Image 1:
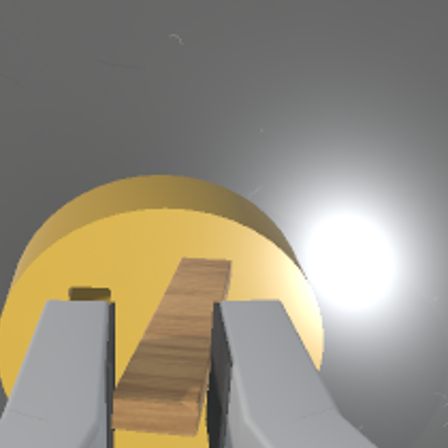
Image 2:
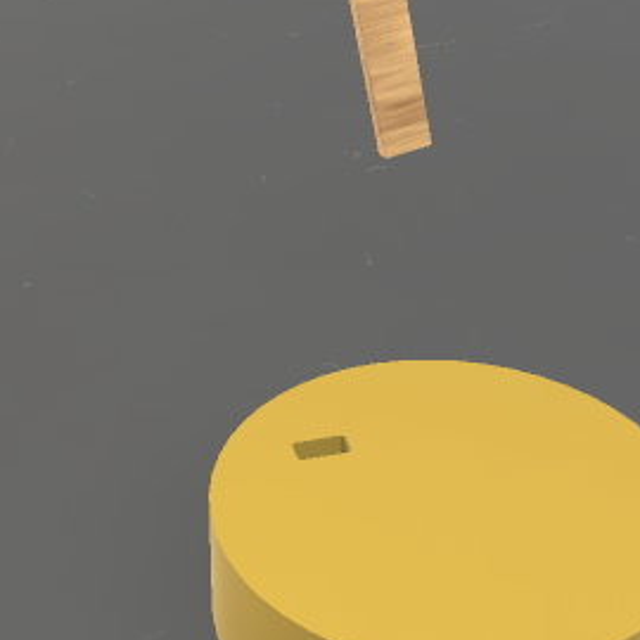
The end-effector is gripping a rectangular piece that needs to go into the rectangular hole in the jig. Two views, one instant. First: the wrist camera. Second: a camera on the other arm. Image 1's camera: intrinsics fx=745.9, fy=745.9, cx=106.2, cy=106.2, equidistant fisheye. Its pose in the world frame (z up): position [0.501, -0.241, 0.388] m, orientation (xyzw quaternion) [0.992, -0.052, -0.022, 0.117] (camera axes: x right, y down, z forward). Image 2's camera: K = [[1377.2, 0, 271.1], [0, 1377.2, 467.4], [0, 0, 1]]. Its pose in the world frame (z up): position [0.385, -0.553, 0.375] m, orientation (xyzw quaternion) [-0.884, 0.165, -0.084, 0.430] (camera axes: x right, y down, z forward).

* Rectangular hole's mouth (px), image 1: (89, 296)
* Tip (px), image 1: (206, 269)
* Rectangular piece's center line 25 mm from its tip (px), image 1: (193, 304)
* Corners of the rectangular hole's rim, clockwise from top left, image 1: (68, 287), (110, 287), (110, 306), (69, 305)
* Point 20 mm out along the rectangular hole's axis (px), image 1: (85, 332)
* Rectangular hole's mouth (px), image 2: (321, 447)
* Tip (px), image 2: (405, 150)
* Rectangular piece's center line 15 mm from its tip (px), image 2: (392, 80)
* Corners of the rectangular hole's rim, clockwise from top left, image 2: (290, 443), (344, 434), (353, 451), (298, 460)
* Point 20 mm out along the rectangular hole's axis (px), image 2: (324, 368)
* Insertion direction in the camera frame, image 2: [-0.01, 0.79, 0.62]
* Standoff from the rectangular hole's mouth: 49 mm
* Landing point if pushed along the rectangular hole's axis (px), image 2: (391, 346)
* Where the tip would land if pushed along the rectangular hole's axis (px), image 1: (188, 188)
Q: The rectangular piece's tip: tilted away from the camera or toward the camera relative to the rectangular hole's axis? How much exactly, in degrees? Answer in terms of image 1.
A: 11° away
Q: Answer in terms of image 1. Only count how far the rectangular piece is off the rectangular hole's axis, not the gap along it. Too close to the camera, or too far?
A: Too close.
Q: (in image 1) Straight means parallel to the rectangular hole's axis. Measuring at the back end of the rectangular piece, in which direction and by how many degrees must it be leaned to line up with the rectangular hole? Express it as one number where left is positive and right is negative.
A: -10°
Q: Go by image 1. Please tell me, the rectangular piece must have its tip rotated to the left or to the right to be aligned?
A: To the left.
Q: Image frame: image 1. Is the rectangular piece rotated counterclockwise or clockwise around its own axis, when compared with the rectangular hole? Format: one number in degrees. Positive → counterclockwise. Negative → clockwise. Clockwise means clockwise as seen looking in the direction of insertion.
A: 0
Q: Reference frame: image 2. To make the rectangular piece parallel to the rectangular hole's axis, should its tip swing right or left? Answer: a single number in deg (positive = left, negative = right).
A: +14
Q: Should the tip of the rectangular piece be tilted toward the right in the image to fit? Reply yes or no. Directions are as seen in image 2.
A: no
